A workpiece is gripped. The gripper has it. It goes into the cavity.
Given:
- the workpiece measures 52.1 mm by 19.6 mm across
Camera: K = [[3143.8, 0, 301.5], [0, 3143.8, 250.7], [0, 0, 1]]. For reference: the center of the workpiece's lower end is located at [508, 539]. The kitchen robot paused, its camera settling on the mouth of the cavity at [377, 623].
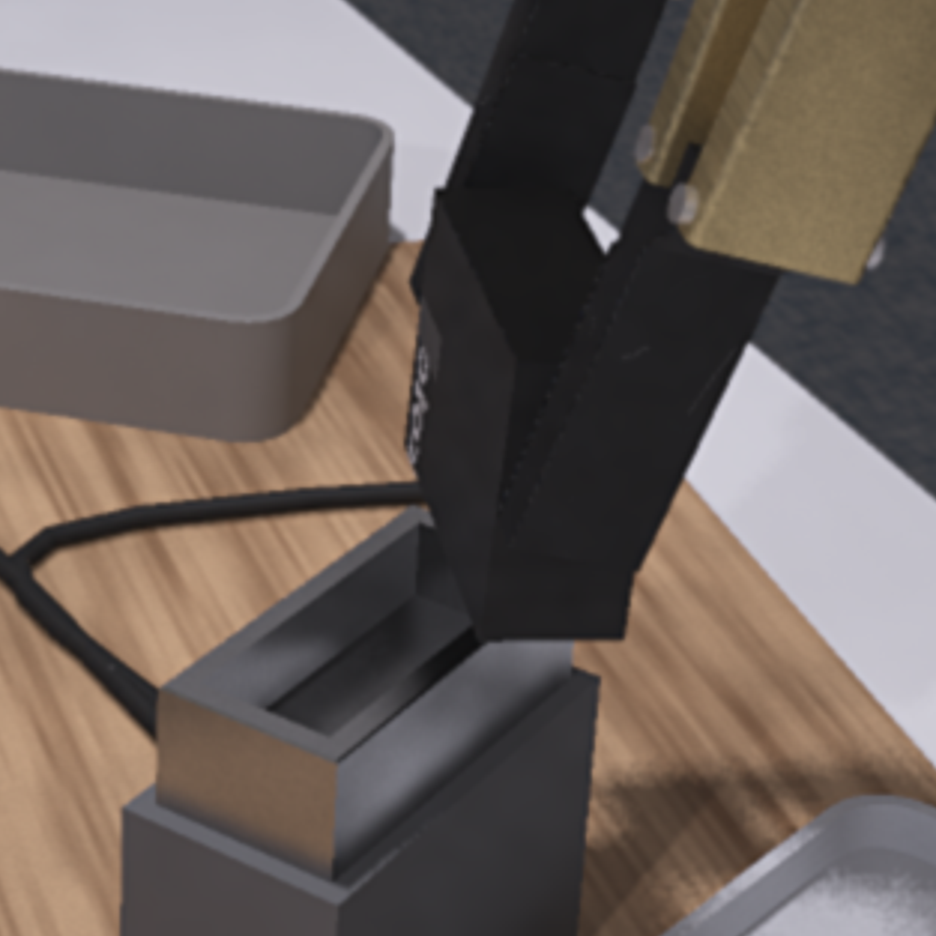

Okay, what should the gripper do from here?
Tilt the workpiece's upper end 3° left, pivoting on its lower end. Twist it 44° clockwise, as seen from its upper end. Shift the workpiece 17.1 mm left and 10.4 mm towards the camera. Then guide it straight in.
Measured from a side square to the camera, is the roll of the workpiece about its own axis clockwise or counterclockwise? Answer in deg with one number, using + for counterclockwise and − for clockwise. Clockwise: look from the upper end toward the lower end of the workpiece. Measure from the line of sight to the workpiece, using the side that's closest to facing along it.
+16
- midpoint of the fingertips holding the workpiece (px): [516, 417]
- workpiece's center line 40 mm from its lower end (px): [543, 278]
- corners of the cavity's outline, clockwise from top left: [199, 682], [419, 522], [542, 568], [329, 737]
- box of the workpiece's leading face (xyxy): [403, 447, 624, 643]
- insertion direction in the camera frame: [-0.04, 0.90, 0.43]
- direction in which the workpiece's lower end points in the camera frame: [-0.09, 0.90, 0.42]
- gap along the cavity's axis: 8.5 mm
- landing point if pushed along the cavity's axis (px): [504, 592]
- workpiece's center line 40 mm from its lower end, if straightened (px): [528, 277]
